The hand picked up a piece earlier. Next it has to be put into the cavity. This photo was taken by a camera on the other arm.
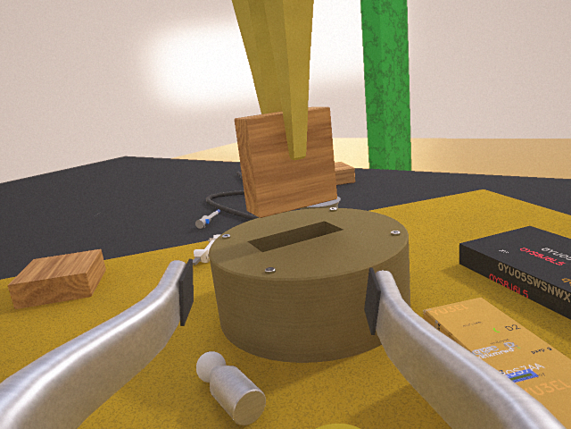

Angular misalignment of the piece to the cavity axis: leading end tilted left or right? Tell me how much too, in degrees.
0 degrees
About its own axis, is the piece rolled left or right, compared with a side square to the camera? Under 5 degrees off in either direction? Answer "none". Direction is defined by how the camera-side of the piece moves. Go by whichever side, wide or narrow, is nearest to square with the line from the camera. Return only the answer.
Right
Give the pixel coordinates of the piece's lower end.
(292, 205)
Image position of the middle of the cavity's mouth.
(295, 235)
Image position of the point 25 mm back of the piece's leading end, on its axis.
(288, 166)
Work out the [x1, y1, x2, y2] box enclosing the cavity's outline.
[247, 221, 344, 252]
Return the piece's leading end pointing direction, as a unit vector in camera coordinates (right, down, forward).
[0.11, 0.95, 0.28]
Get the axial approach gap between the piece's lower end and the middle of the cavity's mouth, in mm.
20.8 mm
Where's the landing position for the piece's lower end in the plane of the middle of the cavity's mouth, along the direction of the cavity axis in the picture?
(295, 236)
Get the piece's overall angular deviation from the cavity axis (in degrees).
0 degrees
